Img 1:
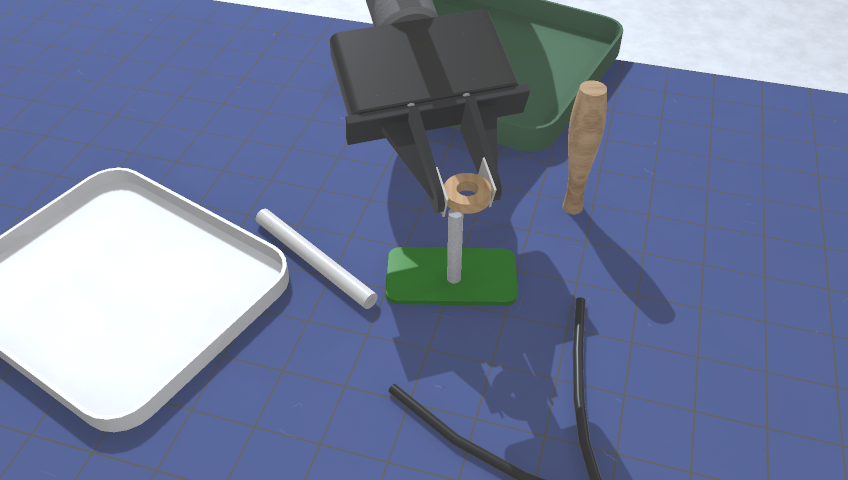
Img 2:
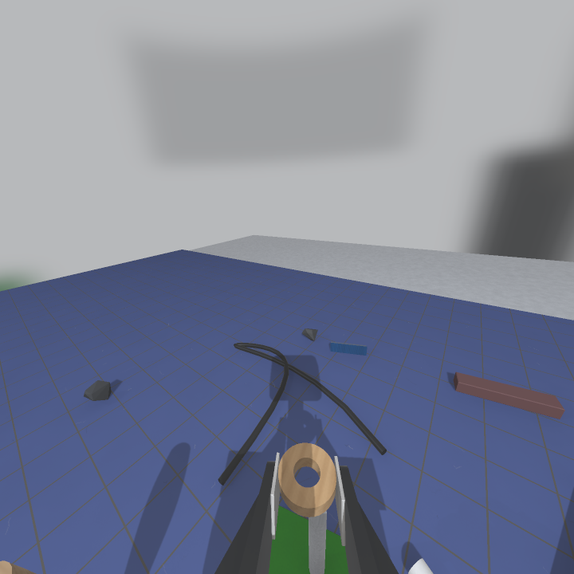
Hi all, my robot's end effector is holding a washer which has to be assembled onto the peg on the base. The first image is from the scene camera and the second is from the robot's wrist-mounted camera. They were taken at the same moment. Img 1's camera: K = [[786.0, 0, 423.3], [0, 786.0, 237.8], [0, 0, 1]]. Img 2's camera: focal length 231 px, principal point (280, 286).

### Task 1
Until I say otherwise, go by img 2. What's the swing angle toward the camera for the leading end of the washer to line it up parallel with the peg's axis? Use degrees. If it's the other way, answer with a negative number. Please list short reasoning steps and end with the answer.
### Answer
If it were straight, the washer would be seen about 28° from end-on
It's seen about 28° from end-on
Its top leans 28 - 28 = 0°
=> 0
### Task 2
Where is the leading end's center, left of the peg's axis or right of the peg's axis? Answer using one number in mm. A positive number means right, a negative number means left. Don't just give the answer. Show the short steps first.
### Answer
Leading end at (307, 480), peg at (317, 512)
Gap along the axis ≈ 14.7 mm
Pushed straight on, it lands at (307, 498)
Its miss has a component of 10.2 px left
Scale that way ≈ 2.08 px/mm
Offset = 10.2 / 2.08 = 4.9 mm
=> -4.9
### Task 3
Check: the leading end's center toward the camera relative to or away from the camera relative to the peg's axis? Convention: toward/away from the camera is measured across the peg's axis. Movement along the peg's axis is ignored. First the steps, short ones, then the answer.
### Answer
Img 2: leading end at (307, 480), peg at (317, 512)
Img 1: leading end at (467, 197), peg at (455, 212)
Let g be the gap along the axis, d the offset away from img 2's camera, and s the offset to the right in img 2
s ≈ -4.9 mm
In img 2 it looks 10.0 mm out along the axis: 0.4 g + 0.91 d + 0.04 s = 10.0
In img 1 it looks 8.6 mm out along the axis: 0.73 g - 0.65 d - 0.2 s = 8.6
Solving: g = 14.7 mm, d = 4.8 mm
=> Away
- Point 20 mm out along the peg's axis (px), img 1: (456, 186)
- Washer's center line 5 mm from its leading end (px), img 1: (467, 191)
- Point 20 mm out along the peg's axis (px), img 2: (317, 487)
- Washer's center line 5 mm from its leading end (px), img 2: (306, 474)
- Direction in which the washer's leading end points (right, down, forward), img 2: [0.05, 0.93, 0.37]
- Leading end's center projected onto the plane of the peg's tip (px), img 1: (466, 216)
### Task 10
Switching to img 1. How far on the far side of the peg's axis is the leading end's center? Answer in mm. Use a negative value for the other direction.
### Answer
-3.0
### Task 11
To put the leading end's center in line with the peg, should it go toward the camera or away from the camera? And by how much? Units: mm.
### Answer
Away, 3.0 mm
